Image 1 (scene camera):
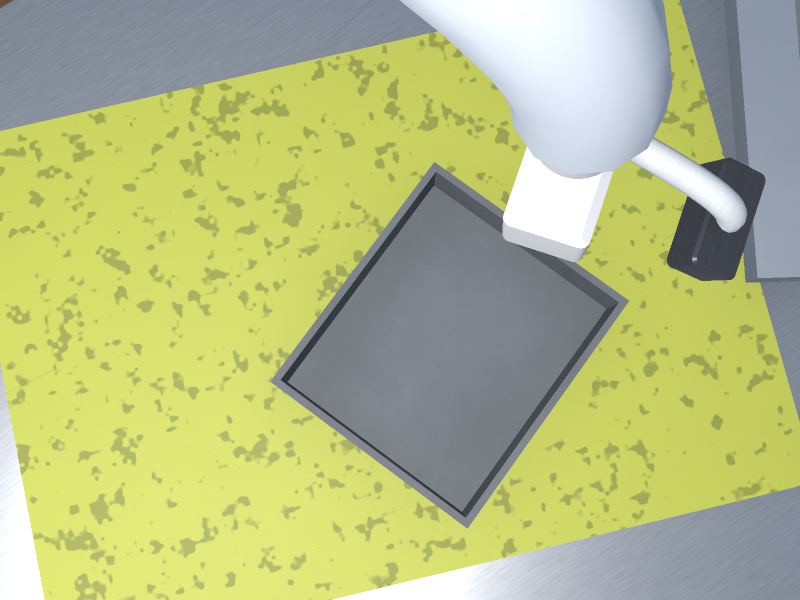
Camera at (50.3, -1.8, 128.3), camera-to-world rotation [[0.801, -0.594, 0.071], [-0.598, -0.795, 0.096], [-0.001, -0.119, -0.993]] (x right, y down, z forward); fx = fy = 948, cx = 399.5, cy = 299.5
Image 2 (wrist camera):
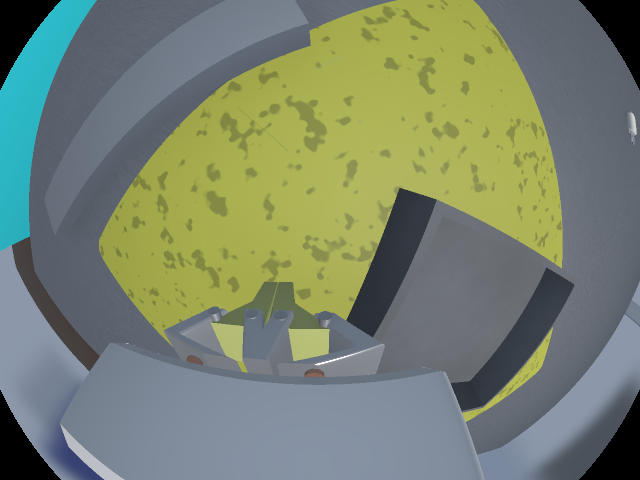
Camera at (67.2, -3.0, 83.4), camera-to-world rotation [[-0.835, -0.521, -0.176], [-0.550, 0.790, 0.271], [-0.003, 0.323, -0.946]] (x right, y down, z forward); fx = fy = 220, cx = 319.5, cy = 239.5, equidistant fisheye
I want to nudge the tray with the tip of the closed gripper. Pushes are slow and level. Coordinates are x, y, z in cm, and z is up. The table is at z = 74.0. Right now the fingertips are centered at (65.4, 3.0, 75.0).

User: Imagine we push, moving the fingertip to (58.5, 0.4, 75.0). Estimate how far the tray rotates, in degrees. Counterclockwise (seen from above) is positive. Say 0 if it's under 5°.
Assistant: 0

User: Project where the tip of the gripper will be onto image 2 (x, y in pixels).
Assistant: (420, 323)
